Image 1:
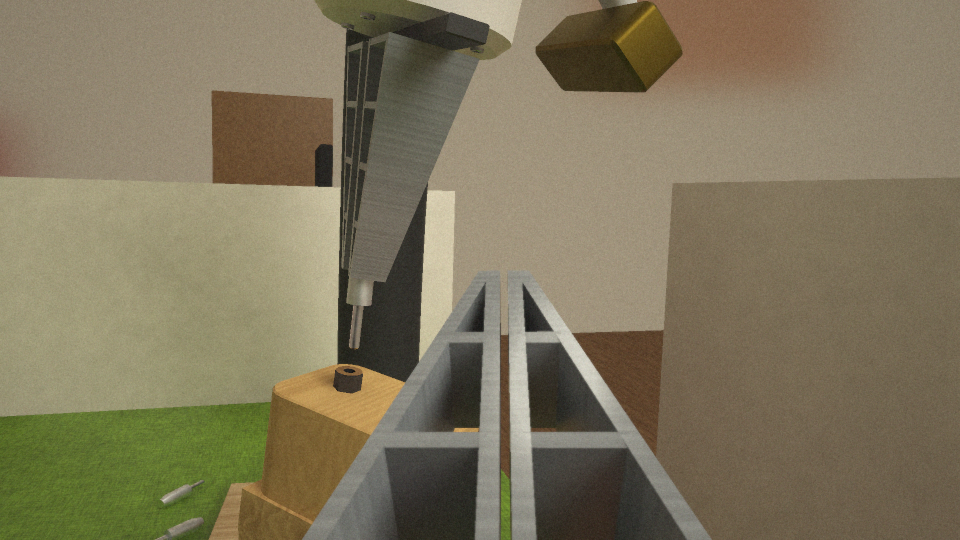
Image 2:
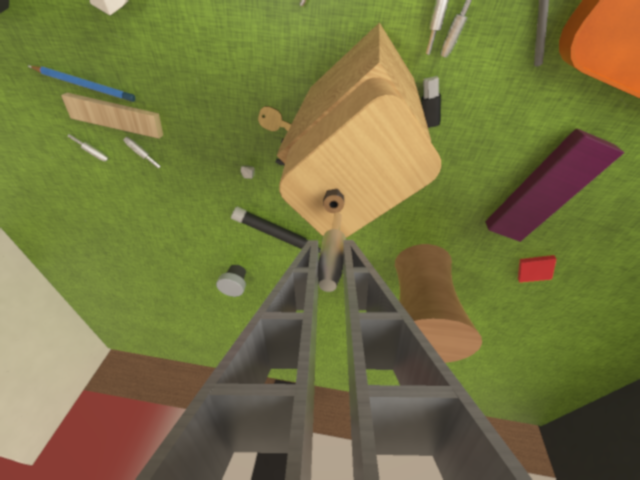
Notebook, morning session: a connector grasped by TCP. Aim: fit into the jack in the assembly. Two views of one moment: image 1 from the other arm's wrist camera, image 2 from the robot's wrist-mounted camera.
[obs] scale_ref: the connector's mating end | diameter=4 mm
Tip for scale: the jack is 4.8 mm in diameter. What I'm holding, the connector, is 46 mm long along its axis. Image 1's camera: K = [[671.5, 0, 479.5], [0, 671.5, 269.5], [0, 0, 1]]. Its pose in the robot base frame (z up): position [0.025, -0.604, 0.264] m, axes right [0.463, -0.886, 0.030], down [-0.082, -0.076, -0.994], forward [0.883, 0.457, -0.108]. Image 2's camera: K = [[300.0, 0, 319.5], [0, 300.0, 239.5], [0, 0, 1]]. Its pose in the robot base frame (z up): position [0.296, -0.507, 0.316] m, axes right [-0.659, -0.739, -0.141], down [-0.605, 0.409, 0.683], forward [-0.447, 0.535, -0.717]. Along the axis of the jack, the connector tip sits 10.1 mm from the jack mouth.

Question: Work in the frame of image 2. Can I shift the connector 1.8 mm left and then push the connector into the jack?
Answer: No. Tilt the connector's rear end 6 degrees right, pivoting on its tip. Then make that move, and push it straight in.
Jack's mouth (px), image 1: x=349, y=370
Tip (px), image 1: x=353, y=348
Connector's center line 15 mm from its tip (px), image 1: x=357, y=311
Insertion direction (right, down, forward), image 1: [-0.17, 0.97, 0.18]
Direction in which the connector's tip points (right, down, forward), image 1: [-0.12, 0.99, 0.09]
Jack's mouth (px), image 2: x=333, y=204
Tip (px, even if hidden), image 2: x=337, y=215
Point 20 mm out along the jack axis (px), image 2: x=334, y=227
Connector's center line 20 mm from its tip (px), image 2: x=334, y=240
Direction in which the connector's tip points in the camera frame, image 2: [0.13, -0.61, 0.78]
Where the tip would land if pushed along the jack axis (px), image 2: x=337, y=204
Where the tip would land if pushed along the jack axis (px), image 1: x=350, y=372
